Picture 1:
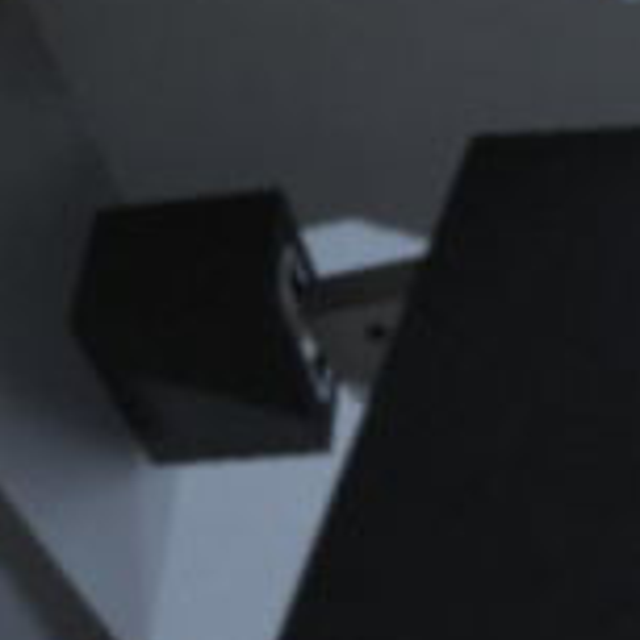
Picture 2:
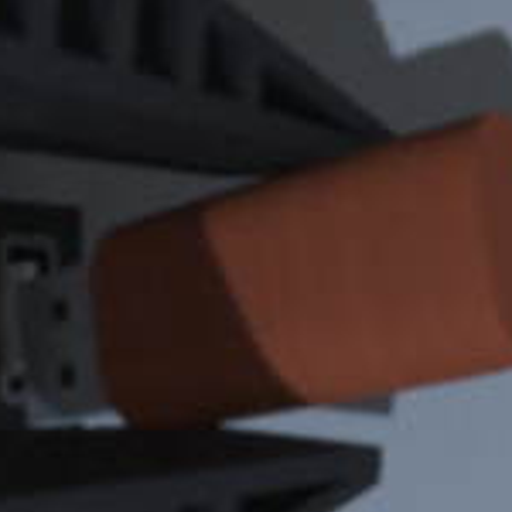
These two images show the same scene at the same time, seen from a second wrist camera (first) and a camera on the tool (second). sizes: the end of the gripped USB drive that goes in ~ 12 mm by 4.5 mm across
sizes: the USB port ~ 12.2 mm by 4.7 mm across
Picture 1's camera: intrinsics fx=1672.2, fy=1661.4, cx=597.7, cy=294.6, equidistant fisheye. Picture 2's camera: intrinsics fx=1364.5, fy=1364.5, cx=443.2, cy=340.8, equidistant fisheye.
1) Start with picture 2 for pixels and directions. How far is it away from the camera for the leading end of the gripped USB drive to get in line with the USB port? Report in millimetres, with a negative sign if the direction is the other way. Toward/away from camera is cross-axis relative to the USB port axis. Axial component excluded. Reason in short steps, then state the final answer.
Picture 2: tip at [38, 355], USB port at [28, 319]
Picture 1: tip at [329, 343], USB port at [307, 324]
Let g be the gap along the axis, d the offset away from picture 2's camera, and s the offset downward in picture 2
s ≈ 3.0 mm
In picture 2 it looks 0.7 mm out along the axis: 0.65 g + 0.76 d - 0.01 s = 0.7
In picture 1 it looks 1.7 mm out along the axis: 0.96 g + 0.18 d + 0.22 s = 1.7
Solving: g = 1.1 mm, d = 0.0 mm
Answer: 0.0

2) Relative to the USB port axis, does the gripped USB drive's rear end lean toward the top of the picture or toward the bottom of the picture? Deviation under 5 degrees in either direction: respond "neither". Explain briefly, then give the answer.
Tip at [38, 355]
30 mm back along its center line: [319, 285]
If it were straight, that would be at [324, 351]
The difference has a component of 67.0 px toward the top of the picture
At about 14.36 px/mm, that's 67.0 / 14.36 = 4.7 mm
Its rear end leans asin(4.7 / 30) = 9° that way, so its tip points toward the bottom of the picture
Answer: Up

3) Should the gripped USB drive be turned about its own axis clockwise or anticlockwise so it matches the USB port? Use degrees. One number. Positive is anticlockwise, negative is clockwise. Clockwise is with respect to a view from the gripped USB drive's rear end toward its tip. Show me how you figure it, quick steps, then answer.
Across its tip, its midline runs from [31, 284] to [46, 426]
Matched to the USB port, that would run from [30, 284] to [47, 426]
So it's rolled about 1° clockwise
Answer: 1

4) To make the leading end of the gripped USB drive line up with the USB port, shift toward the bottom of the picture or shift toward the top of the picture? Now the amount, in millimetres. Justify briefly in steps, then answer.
Tip at [38, 355], USB port at [28, 319]
Gap along the axis ≈ 1.1 mm
Pushed straight in, it lands at [30, 355]
Its miss has a component of 35.9 px toward the bottom of the picture
Scale that way ≈ 11.92 px/mm
Offset = 35.9 / 11.92 = 3.0 mm
Answer: Up, 3.0 mm

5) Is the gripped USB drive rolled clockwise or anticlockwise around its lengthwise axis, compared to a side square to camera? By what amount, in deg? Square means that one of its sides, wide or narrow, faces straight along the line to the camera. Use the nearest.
Clockwise, 11 degrees
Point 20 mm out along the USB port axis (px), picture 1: [547, 301]
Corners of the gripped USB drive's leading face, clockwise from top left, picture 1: [302, 277], [360, 365], [355, 406], [295, 320]
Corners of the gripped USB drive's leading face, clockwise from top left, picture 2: [11, 283], [51, 285], [66, 425], [26, 427]
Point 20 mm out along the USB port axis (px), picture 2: [204, 312]
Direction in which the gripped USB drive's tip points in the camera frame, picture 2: [-0.84, 0.17, 0.52]
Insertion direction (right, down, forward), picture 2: [-0.85, 0.01, 0.53]
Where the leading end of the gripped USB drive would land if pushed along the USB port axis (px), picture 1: [317, 344]
